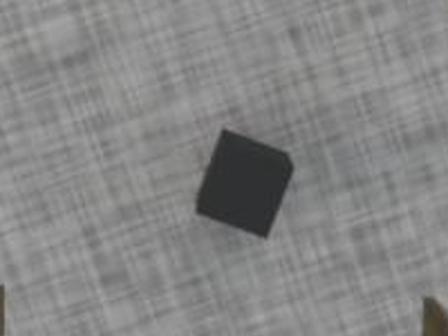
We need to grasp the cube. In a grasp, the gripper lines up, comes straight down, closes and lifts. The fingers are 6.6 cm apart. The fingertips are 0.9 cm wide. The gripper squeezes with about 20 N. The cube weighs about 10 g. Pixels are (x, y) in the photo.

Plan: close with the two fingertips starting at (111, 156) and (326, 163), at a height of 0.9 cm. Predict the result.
It's held firmly, and lifts cleanly.
